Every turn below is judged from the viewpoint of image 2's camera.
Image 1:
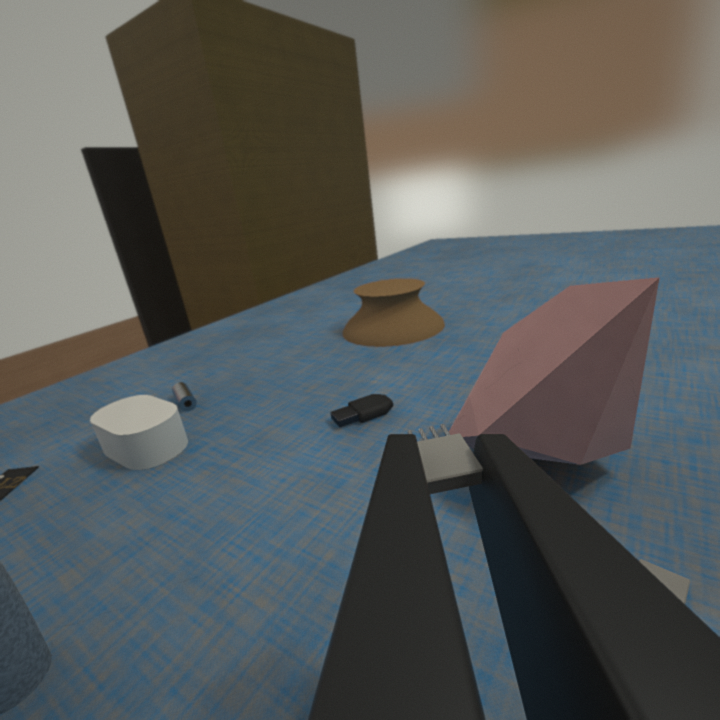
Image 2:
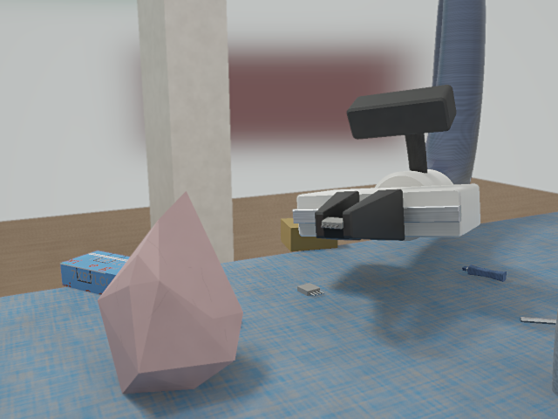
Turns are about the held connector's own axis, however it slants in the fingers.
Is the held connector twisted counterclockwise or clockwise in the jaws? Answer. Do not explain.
Clockwise
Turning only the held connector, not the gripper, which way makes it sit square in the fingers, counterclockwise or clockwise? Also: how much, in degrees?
7° counterclockwise
